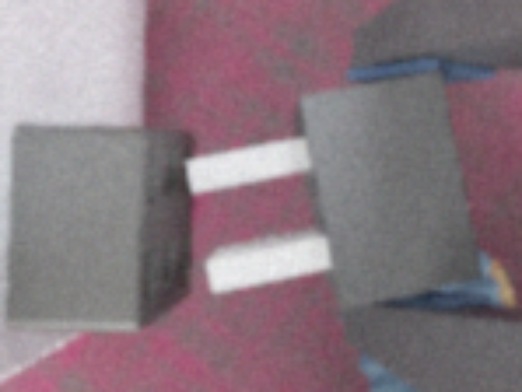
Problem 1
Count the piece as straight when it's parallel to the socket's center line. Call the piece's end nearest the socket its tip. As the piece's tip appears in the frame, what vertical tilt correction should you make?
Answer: Tip tilted up
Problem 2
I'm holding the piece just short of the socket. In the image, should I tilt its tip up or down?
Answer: Up
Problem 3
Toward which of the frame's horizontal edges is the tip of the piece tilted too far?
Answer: Toward the bottom edge
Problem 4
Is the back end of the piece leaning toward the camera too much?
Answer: No
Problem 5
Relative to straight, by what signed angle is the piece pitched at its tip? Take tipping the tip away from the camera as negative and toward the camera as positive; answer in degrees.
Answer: +5°
